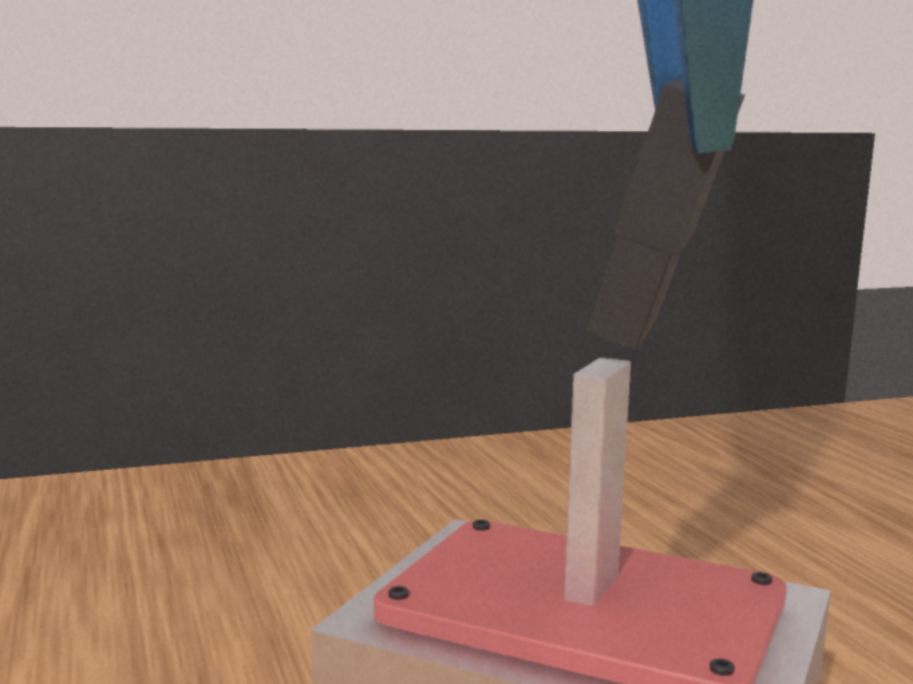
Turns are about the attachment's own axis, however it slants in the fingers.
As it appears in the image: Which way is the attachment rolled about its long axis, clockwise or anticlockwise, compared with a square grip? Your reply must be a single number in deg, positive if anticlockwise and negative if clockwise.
-20
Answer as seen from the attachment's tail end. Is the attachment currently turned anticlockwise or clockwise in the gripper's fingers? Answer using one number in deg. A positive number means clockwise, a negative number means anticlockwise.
20
